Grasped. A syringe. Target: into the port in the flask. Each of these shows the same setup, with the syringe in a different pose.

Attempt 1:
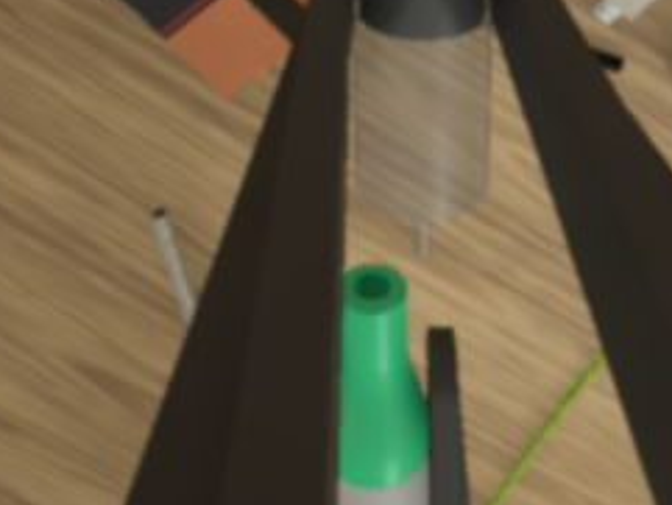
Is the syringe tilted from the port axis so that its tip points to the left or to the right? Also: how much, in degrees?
0.0°
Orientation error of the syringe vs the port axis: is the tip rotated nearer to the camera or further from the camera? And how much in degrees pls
0.0°
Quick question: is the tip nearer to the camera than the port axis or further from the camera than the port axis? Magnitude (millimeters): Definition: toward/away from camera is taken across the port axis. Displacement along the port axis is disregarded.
further, 0.8 mm
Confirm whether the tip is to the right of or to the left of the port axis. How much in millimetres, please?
right, 8.7 mm
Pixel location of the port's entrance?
(371, 286)

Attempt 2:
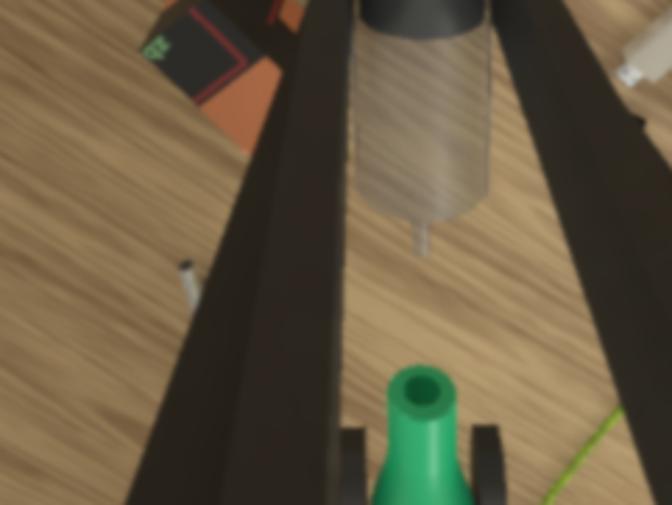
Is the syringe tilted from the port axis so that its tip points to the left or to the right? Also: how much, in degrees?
0.0°
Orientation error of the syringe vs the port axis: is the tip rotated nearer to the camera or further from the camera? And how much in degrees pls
0.0°
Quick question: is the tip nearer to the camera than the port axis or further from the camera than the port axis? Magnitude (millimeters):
0.0 mm
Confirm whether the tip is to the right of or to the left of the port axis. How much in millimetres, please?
0.0 mm
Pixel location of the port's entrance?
(421, 390)

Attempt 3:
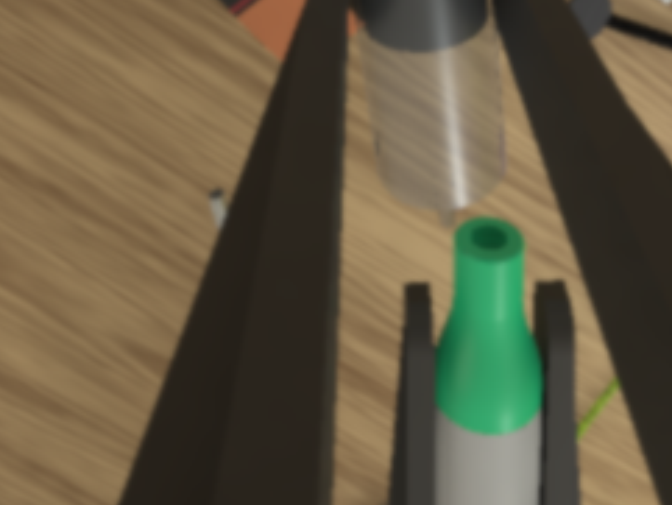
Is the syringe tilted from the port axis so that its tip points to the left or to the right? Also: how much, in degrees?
right, 4.8°
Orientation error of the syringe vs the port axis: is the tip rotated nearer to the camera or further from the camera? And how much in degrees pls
further, 9.8°
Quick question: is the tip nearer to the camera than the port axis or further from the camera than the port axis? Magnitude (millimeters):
further, 2.0 mm
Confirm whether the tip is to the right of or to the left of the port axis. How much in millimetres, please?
left, 7.4 mm
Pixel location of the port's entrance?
(489, 237)

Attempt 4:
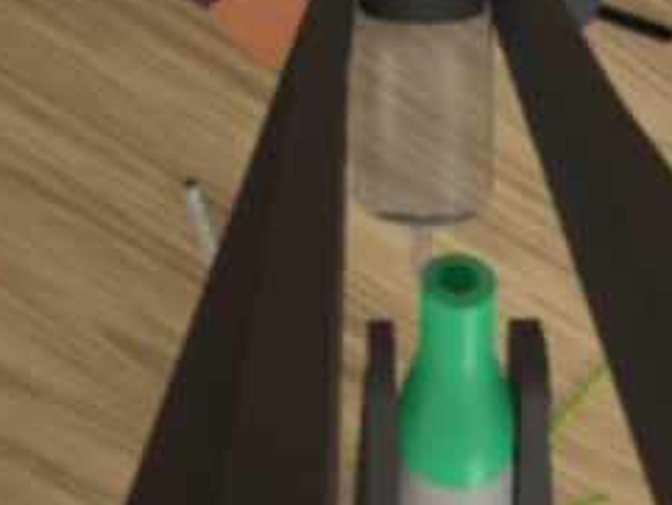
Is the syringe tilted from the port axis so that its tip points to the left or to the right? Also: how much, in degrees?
right, 0.9°
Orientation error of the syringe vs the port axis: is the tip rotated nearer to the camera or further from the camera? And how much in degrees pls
nearer, 12.4°
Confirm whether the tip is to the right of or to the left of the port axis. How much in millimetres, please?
left, 5.8 mm
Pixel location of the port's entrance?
(457, 278)

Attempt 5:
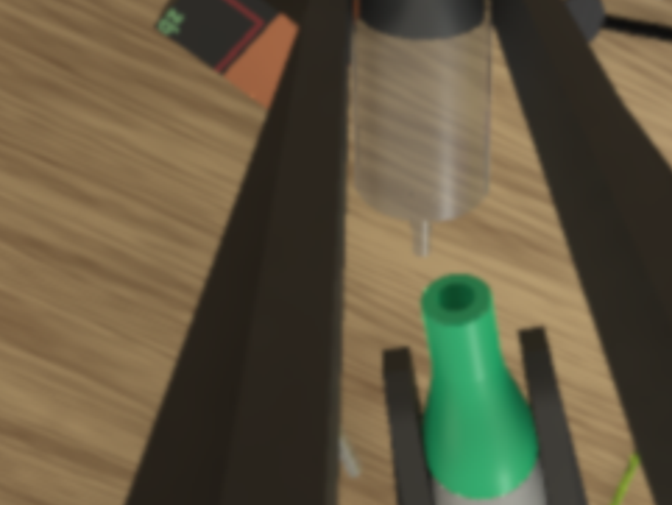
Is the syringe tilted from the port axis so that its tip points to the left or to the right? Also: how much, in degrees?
left, 8.8°
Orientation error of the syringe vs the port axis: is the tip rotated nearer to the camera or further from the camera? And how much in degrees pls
further, 0.4°
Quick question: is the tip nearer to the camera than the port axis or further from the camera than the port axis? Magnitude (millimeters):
further, 1.2 mm
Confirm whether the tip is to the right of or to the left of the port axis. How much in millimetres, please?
left, 4.5 mm
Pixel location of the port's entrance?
(455, 296)

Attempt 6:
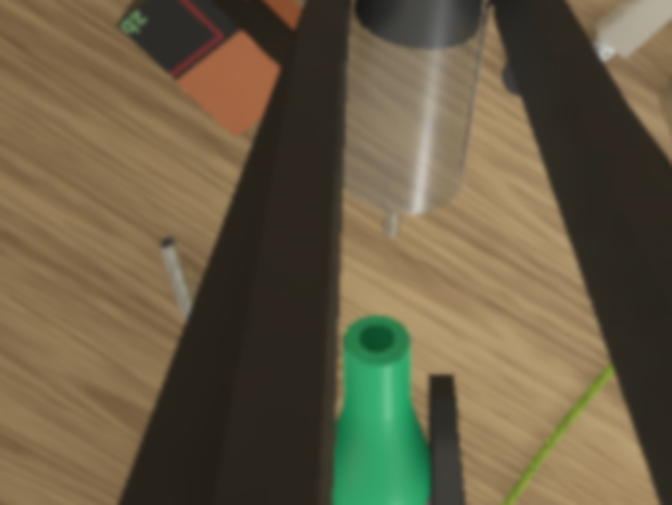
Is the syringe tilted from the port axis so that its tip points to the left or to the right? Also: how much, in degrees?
left, 6.0°
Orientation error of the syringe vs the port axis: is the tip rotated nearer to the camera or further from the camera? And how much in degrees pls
further, 6.6°
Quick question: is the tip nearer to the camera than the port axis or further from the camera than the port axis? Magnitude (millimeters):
0.0 mm
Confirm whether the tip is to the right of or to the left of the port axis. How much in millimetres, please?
right, 2.7 mm
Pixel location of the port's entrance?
(376, 338)

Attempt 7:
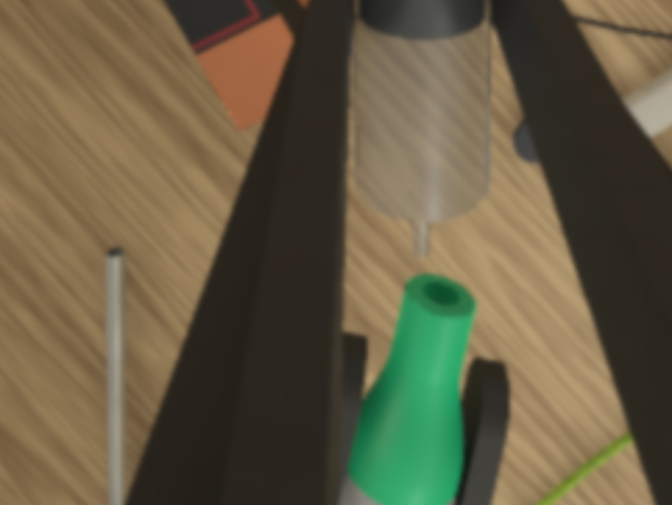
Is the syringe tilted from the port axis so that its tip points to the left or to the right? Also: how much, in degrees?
right, 11.1°
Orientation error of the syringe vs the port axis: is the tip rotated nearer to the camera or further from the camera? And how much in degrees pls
further, 11.3°
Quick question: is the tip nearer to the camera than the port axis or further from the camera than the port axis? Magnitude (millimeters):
0.0 mm
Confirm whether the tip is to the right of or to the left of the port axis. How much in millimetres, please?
left, 4.9 mm
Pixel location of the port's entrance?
(441, 293)

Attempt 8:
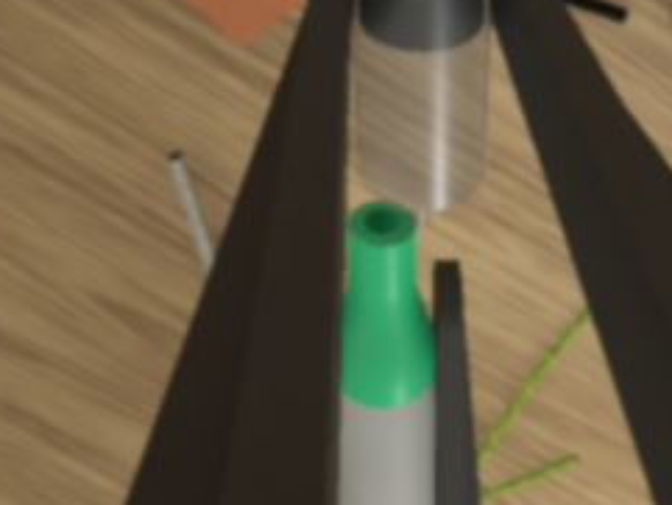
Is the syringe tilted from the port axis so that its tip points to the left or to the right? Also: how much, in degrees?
0.0°
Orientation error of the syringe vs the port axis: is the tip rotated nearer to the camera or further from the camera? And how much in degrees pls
further, 6.0°
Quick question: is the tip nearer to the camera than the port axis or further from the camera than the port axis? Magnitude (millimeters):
nearer, 0.8 mm
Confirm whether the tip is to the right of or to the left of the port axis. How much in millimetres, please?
right, 7.0 mm
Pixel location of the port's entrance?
(381, 221)
